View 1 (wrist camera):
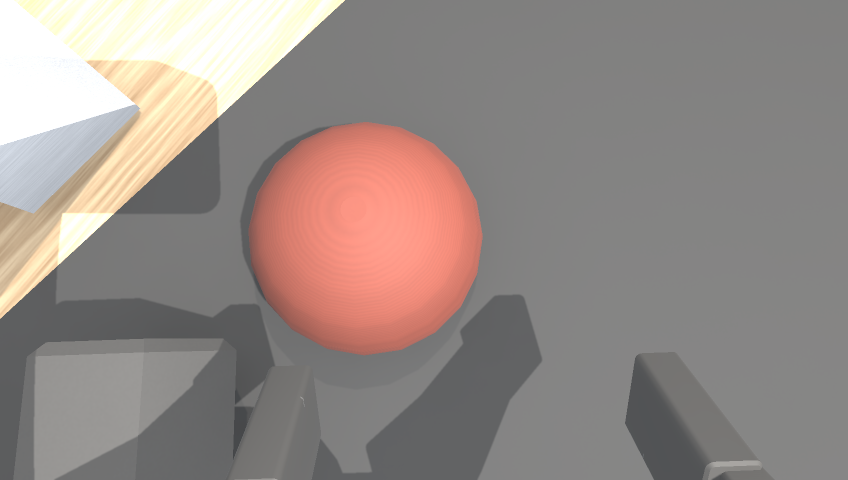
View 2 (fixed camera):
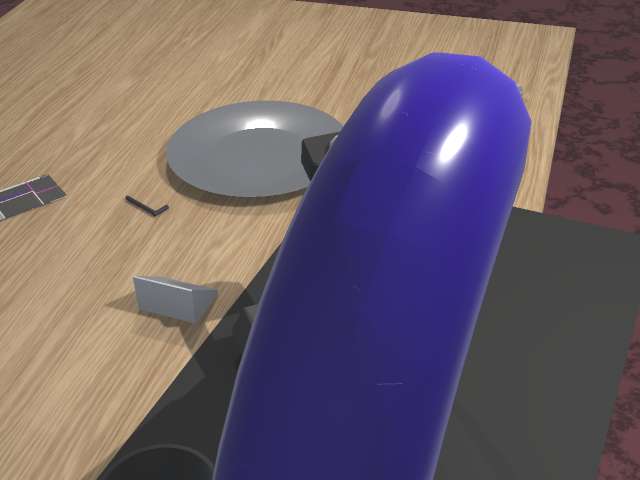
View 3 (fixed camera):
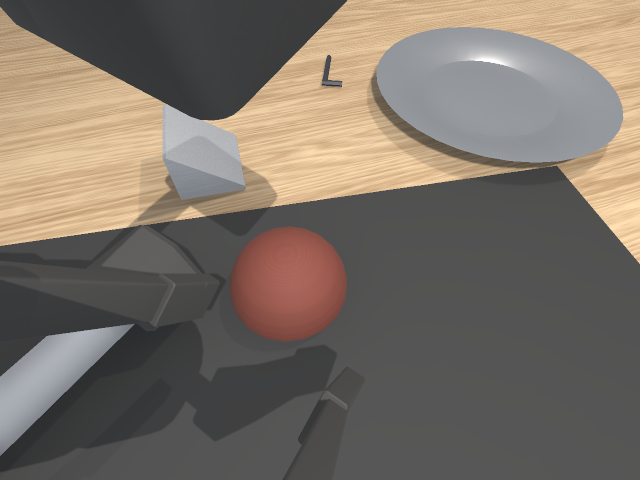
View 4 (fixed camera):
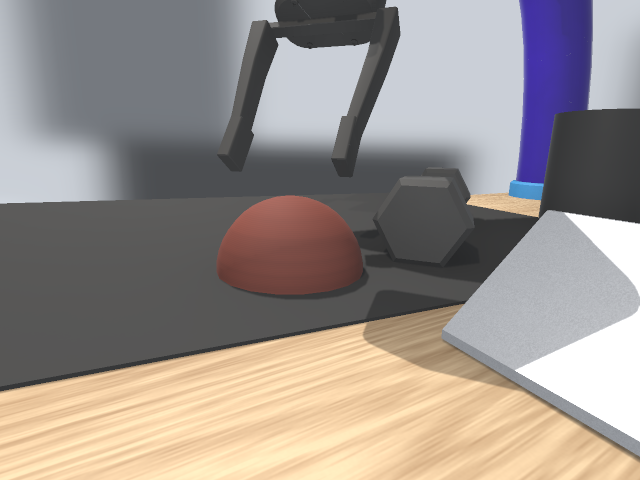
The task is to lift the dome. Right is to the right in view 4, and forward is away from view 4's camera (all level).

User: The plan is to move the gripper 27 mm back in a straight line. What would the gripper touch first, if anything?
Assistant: Nothing
